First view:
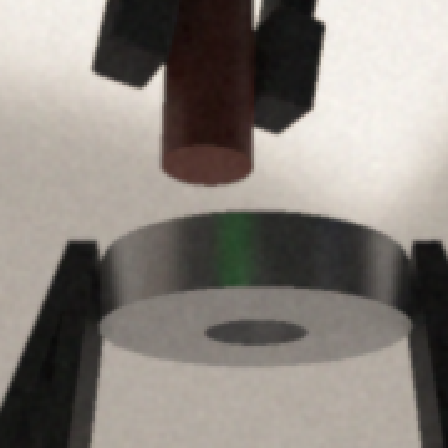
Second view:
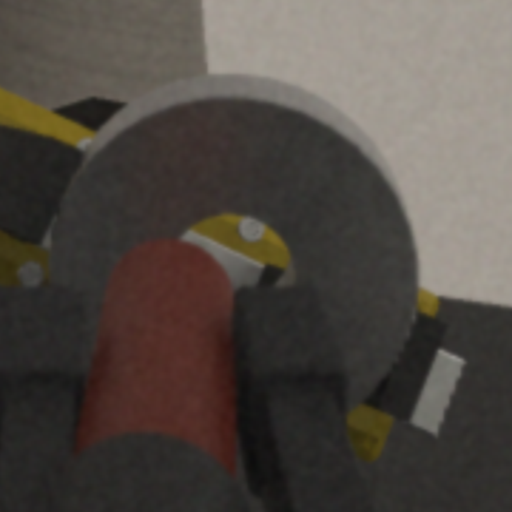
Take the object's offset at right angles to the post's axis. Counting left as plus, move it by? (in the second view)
6.6 mm

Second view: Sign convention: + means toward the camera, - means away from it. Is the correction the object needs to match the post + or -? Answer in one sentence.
The correction is +.

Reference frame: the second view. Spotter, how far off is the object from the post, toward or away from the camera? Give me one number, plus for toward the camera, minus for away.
-2.7 mm

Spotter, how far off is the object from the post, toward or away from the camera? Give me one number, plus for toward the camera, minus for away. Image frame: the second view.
-2.7 mm
